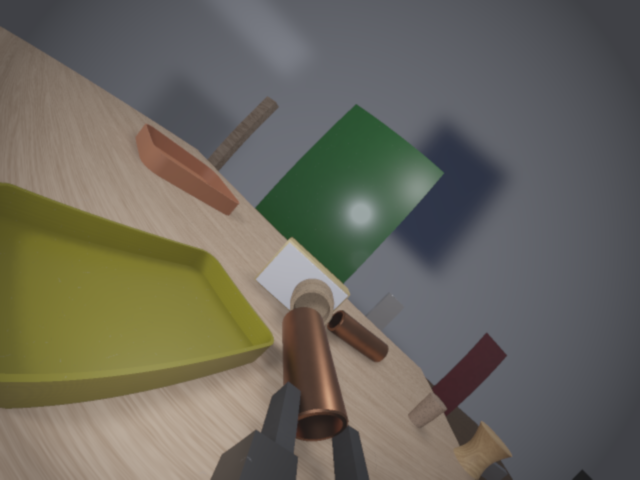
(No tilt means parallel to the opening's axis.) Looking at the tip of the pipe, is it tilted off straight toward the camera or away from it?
Toward

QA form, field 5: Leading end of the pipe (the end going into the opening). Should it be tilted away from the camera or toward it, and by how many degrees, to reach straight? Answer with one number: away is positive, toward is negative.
12°

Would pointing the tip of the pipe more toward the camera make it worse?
Yes

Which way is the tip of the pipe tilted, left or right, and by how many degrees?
Left, 9 degrees

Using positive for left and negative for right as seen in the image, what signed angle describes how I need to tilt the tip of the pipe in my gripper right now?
-9°

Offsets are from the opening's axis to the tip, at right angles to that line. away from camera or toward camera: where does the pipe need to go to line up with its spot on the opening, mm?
away from camera, 2 mm

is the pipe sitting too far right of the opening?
no
